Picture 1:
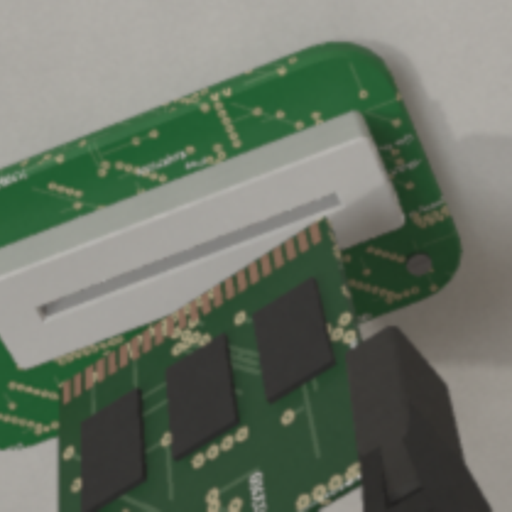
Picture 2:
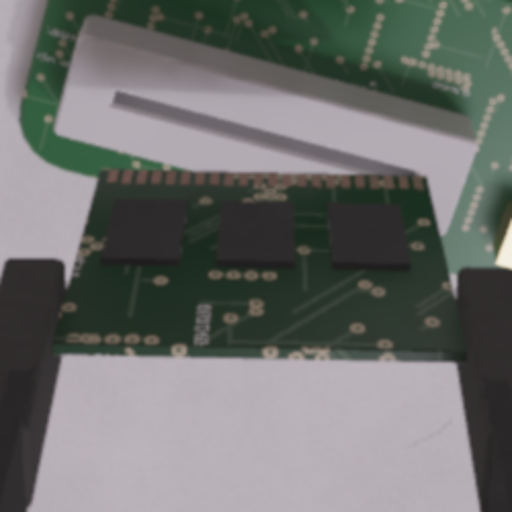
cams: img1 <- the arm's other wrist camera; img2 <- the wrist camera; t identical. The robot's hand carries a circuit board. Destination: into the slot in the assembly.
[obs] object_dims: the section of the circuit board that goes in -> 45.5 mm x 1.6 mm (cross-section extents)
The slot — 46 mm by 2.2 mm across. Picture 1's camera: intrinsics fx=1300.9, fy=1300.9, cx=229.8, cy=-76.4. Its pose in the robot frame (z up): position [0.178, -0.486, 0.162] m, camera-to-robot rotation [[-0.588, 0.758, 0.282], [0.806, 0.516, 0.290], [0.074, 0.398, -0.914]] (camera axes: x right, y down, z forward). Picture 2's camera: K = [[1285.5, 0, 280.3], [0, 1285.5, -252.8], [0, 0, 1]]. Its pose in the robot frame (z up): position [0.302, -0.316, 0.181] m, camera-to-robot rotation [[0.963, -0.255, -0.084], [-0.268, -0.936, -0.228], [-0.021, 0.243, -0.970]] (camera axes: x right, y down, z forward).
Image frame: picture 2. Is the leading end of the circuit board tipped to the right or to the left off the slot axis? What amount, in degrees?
1° left
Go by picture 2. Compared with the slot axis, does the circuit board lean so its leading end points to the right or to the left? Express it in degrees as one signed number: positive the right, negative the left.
-1
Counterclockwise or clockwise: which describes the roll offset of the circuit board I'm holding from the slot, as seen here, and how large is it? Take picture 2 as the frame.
Counterclockwise, 15°.
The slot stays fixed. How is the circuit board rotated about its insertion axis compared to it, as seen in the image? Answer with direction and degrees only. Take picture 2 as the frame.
counterclockwise 15 degrees
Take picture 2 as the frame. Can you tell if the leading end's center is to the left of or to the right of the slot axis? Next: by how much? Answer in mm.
0.1 mm right
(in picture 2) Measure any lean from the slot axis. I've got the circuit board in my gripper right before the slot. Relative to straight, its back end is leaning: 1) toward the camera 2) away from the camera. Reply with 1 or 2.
1
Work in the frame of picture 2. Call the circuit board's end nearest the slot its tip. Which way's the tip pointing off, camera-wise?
Away from the camera.
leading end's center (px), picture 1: [191, 305]
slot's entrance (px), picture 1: [189, 257]
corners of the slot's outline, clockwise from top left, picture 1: [38, 308], [336, 194], [341, 206], [45, 319]
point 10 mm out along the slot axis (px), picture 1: [192, 304]
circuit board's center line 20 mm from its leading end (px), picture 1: [204, 423]
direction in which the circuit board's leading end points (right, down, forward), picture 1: [-0.11, -0.47, 0.88]
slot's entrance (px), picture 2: [265, 138]
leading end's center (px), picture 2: [263, 176]
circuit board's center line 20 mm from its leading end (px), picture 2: [261, 256]
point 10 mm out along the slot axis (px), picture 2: [262, 177]
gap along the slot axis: 9.9 mm
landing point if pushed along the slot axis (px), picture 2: [265, 138]
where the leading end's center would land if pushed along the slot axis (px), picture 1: [188, 258]
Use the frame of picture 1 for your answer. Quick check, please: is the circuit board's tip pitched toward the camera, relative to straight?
Yes
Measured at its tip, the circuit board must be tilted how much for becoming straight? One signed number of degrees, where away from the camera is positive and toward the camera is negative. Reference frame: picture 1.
+4°
